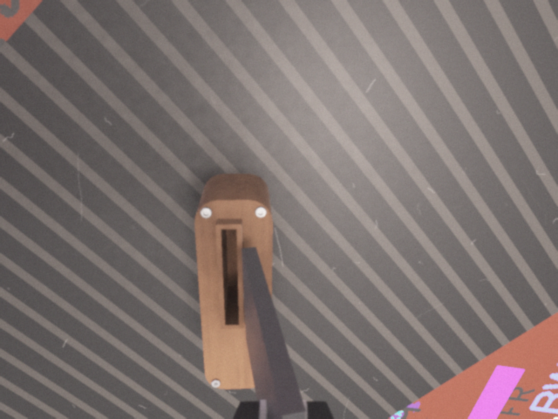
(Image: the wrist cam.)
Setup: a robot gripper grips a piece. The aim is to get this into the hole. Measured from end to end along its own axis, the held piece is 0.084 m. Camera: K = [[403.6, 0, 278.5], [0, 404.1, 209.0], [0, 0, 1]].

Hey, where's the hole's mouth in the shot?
(230, 279)

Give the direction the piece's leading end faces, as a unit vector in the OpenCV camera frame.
[-0.20, -0.41, 0.89]

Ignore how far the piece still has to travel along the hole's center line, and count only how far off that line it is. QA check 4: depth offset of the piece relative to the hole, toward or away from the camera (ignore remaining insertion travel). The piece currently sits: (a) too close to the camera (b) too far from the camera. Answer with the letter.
b

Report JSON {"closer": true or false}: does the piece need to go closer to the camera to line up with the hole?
{"closer": true}

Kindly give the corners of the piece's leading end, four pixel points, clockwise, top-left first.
(241, 248), (255, 246), (258, 337), (245, 339)

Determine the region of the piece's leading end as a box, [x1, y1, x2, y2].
[241, 246, 258, 339]

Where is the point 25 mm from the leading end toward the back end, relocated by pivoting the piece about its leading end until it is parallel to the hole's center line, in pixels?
(250, 331)

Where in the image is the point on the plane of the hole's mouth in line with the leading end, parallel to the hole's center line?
(250, 291)

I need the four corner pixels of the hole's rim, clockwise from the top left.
(220, 229), (236, 229), (239, 324), (224, 325)

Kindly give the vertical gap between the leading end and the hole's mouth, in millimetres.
3.5

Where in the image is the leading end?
(250, 295)
